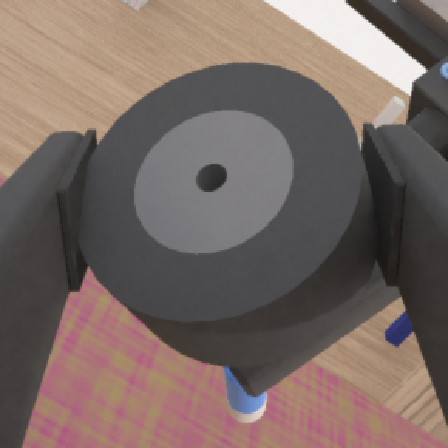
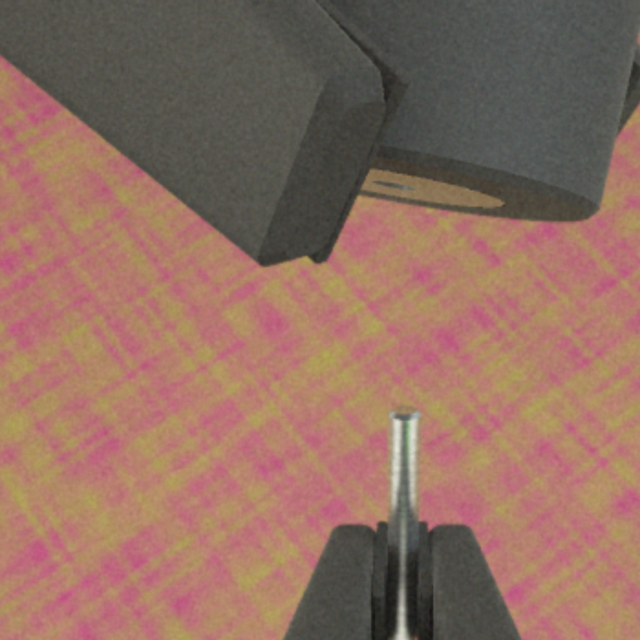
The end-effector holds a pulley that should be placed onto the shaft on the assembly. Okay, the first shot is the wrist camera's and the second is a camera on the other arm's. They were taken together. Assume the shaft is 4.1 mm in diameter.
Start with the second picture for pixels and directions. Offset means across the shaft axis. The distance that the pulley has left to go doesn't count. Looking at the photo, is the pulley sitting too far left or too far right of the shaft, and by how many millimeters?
Too far left, 1.4 mm
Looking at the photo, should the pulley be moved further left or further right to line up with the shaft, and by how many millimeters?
Further right, 1.4 mm
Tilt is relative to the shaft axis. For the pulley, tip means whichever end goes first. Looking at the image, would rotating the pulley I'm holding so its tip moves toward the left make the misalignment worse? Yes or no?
Yes
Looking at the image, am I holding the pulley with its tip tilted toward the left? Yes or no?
Yes
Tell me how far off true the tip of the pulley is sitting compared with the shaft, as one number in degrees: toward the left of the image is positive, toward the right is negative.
9°
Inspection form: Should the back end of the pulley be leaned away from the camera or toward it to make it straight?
The back end should be leaned 13° toward the camera.
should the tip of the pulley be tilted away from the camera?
yes
